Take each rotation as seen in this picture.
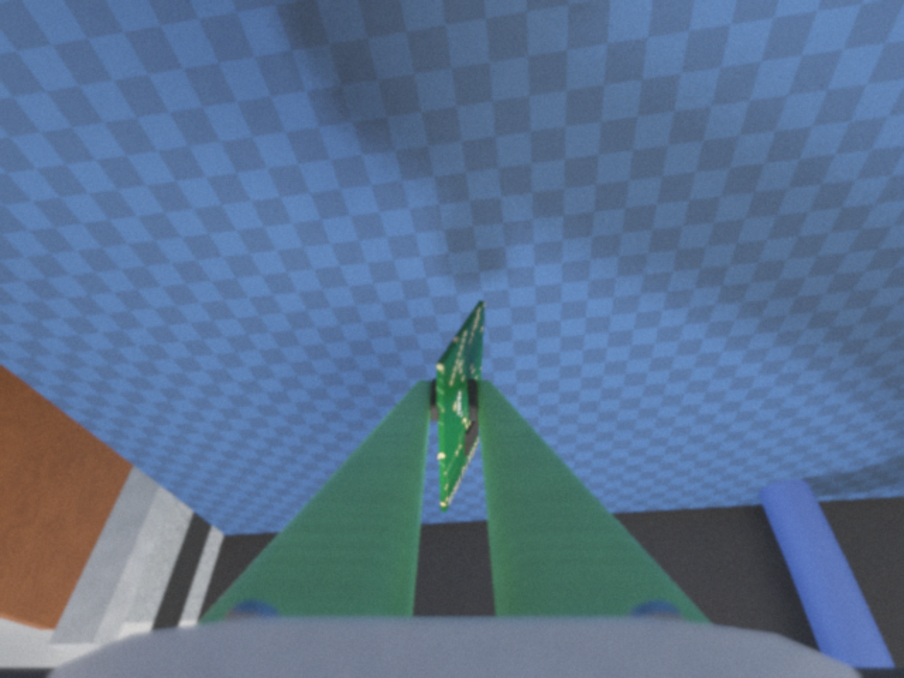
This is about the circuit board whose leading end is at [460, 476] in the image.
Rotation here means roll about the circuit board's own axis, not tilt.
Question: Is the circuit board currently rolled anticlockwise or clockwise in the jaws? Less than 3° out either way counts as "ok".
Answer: clockwise
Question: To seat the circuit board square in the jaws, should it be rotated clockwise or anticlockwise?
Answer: anticlockwise
